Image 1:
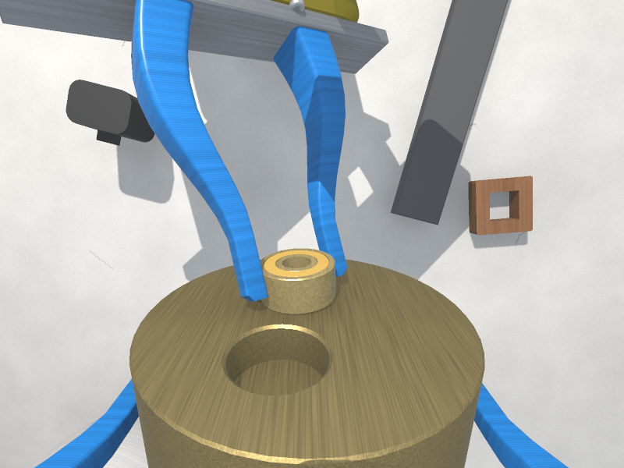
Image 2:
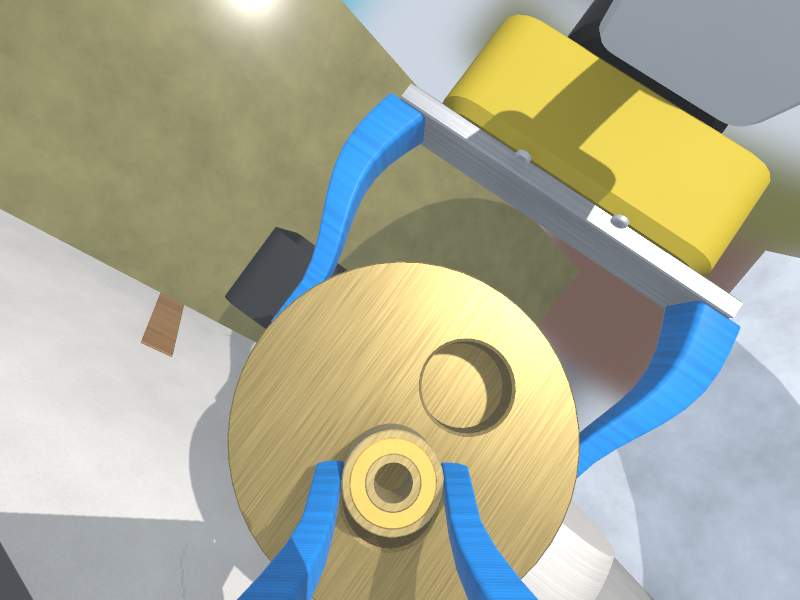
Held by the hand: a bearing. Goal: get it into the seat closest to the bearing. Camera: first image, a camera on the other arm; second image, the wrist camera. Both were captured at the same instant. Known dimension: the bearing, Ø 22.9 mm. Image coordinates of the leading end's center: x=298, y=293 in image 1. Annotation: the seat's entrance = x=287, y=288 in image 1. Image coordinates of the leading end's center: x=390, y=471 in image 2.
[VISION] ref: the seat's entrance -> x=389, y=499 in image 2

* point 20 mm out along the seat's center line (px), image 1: x=286, y=228
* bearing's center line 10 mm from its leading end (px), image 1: x=296, y=263
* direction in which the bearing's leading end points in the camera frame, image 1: [0.05, 0.94, 0.34]
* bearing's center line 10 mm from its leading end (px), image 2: x=393, y=482
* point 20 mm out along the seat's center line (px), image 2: x=388, y=530
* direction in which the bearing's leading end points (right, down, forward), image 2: [-0.06, 0.14, 0.99]
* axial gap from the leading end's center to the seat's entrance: 1.1 mm
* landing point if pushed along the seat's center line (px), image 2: x=390, y=470
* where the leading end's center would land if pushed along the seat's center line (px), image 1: x=298, y=296

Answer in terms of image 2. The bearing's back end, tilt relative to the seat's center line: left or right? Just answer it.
right

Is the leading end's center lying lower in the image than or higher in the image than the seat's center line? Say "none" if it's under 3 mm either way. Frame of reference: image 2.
higher

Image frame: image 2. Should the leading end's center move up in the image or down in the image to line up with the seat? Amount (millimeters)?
down, 6.9 mm

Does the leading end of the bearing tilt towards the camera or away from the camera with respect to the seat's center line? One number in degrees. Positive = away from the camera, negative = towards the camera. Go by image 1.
2

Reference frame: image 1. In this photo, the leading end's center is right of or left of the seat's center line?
right

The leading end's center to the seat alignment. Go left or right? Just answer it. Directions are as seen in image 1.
left
